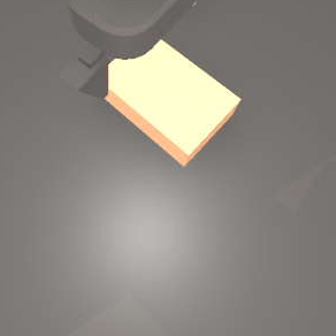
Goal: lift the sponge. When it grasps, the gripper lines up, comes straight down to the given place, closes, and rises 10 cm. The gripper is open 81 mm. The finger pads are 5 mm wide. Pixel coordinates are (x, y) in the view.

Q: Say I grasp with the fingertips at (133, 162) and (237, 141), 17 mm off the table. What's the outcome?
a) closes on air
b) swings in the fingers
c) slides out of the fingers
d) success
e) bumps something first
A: c
